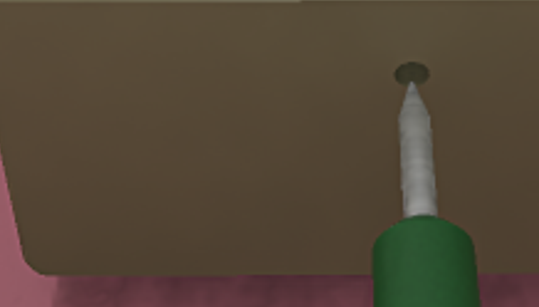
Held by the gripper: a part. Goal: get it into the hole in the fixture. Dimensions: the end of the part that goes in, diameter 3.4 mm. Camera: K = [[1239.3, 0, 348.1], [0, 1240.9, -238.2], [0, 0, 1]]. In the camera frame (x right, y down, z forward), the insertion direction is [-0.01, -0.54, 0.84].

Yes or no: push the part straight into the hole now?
Yes. It's lined up and straight, so guide it straight in.
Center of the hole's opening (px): (411, 74)
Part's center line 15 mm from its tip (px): (419, 195)
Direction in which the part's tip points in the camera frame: [-0.01, -0.54, 0.84]
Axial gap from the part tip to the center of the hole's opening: 1.1 mm
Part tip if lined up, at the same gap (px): (412, 82)
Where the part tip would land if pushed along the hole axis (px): (411, 75)
